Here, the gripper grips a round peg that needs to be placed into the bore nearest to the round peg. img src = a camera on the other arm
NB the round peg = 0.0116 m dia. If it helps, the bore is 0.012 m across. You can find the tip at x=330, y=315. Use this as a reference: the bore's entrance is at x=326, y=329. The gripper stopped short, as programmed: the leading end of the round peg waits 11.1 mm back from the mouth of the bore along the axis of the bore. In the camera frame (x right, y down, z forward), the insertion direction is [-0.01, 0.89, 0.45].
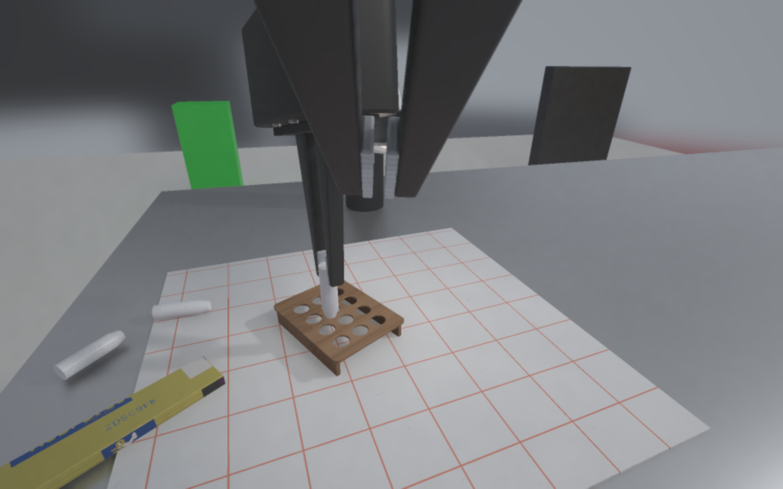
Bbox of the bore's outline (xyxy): [318, 323, 335, 334]
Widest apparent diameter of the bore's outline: 17 px
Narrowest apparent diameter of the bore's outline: 10 px
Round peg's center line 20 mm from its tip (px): x=329, y=291
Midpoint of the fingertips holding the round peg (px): x=330, y=280
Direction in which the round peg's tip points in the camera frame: [-0.01, 0.89, 0.45]
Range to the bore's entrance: 28.3 cm
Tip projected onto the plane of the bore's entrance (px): x=331, y=327
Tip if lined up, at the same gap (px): x=325, y=316
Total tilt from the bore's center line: 0 deg
